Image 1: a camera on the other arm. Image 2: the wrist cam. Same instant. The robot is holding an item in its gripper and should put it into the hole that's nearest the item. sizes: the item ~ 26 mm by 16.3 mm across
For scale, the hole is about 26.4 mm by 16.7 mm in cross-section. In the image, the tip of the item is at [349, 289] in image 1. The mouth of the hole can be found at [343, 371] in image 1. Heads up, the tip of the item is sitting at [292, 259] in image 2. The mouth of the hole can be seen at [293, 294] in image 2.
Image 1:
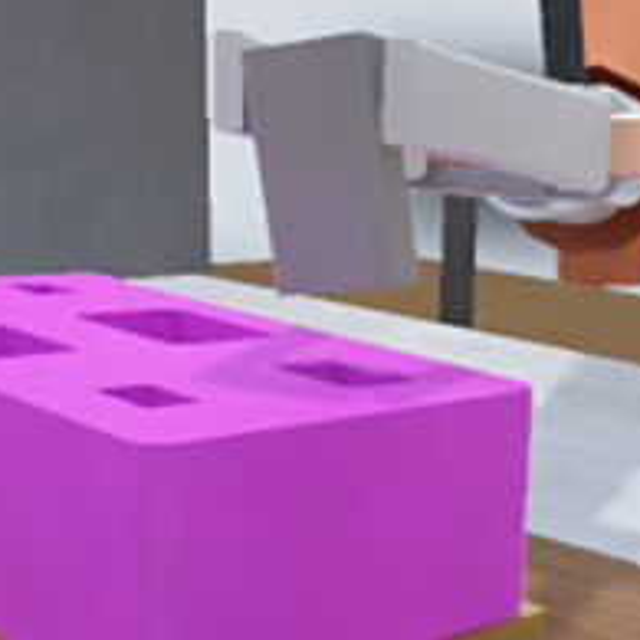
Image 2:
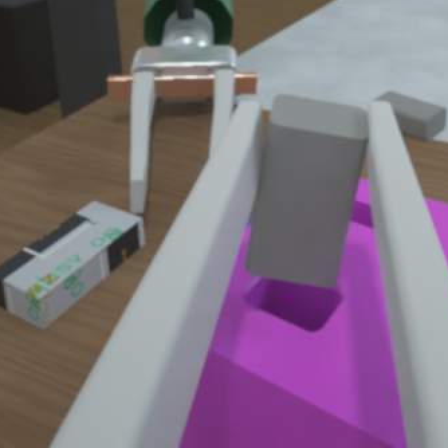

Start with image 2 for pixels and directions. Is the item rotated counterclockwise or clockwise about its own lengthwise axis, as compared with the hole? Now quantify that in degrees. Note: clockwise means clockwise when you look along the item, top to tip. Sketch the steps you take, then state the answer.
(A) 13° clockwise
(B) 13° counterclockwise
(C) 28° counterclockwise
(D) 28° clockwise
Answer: Across its tip, its midline runs from [247, 251] to [337, 266]
Matched to the hole, that would run from [255, 236] to [331, 282]
So it's rolled about 28° counterclockwise
So: C
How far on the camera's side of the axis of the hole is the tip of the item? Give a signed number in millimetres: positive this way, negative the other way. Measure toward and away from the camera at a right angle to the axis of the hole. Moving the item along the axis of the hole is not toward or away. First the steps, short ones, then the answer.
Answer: Image 2: tip at [292, 259], hole at [293, 294]
Image 1: tip at [349, 289], hole at [343, 371]
Let g be the gap along the axis, d the offset away from image 2's camera, and s the offset to the right in image 2
s ≈ 0.2 mm
In image 2 it looks 8.8 mm out along the axis: 0.75 g + 0.66 d = 8.8
In image 1 it looks 16.3 mm out along the axis: 0.98 g - 0.19 d + 0.05 s = 16.3
Solving: g = 15.7 mm, d = -4.6 mm
So: +4.6
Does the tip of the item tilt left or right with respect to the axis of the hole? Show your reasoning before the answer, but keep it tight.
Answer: Tip at [292, 259]
30 mm back along its center line: [310, 167]
If it were straight, that would be at [289, 162]
The difference has a component of 20.9 px right
At about 3.7 px/mm, that's 20.9 / 3.7 = 5.6 mm
Its top leans asin(5.6 / 30) = 11° that way, so its tip points left
So: left
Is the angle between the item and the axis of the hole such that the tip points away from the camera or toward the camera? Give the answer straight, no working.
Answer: away
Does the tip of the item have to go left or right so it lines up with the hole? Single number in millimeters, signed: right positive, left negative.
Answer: -0.2
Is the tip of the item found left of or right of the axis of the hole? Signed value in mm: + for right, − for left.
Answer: +0.2
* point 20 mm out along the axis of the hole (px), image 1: [344, 270]
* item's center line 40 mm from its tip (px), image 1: [318, 78]
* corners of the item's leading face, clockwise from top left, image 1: [272, 298], [307, 293], [424, 280], [396, 284]
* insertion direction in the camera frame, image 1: [-0.07, 0.94, 0.33]
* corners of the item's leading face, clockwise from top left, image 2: [251, 231], [338, 245], [337, 289], [242, 273]
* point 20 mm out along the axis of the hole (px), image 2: [291, 234]
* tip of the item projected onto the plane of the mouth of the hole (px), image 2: [294, 306]
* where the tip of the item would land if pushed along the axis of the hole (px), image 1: [348, 367]
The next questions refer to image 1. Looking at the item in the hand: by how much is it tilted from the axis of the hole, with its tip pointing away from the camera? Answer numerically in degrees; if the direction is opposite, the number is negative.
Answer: -7
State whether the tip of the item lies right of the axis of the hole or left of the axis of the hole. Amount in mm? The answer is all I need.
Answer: right, 1.1 mm
